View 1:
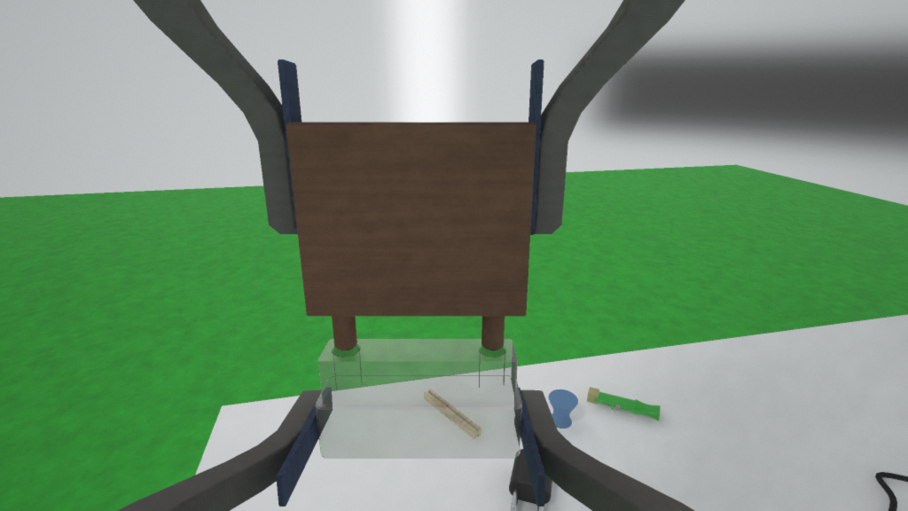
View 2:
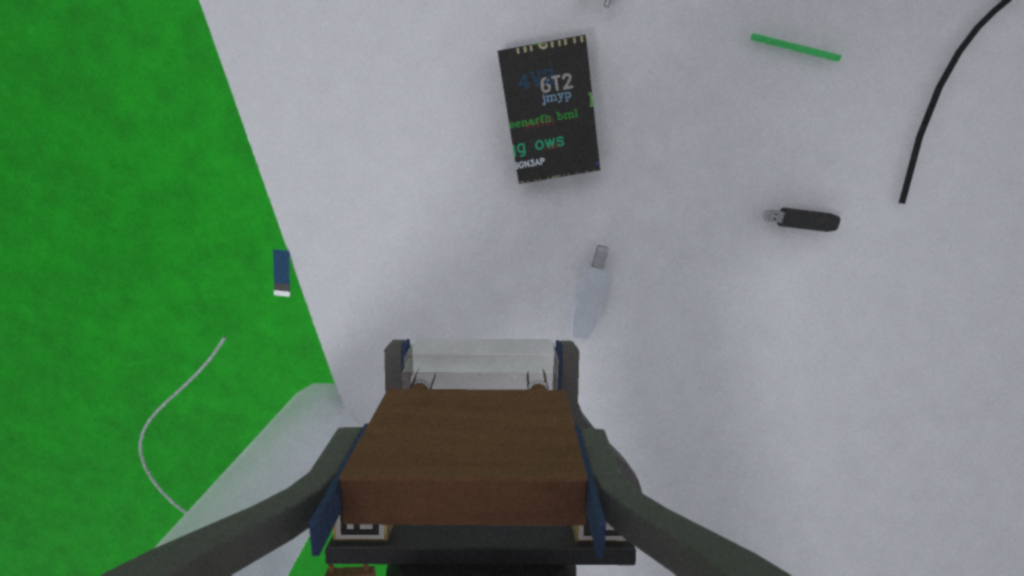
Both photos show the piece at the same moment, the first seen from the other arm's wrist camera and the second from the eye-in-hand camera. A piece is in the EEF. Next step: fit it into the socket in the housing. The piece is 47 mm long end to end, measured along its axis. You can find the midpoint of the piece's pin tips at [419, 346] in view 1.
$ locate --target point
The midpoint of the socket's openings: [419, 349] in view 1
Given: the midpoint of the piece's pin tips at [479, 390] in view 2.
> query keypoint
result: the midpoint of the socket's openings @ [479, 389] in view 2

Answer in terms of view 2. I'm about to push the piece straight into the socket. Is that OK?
Yes. It's lined up and straight, so push it straight in.

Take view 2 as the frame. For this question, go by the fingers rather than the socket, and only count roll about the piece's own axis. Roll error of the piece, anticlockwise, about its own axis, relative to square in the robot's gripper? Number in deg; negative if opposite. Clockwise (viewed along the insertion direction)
0

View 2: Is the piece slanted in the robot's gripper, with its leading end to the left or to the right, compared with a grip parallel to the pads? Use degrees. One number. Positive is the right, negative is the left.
0

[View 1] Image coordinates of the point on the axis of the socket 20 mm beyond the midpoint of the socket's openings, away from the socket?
[417, 263]

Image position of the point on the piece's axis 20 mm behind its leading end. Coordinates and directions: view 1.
[417, 260]

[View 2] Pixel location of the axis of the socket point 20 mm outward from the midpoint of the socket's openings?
[474, 425]

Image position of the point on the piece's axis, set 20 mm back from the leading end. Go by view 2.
[474, 427]

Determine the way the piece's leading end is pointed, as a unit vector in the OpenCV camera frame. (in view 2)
[-0.01, -0.23, 0.97]

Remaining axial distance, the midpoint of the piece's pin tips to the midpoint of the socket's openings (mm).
0.8 mm

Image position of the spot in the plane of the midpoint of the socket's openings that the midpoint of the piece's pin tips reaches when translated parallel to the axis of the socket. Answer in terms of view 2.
[479, 389]

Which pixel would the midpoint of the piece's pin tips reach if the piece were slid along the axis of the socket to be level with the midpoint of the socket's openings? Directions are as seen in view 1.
[419, 349]

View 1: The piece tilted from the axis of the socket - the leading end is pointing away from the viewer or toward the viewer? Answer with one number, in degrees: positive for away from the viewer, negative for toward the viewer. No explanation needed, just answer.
0
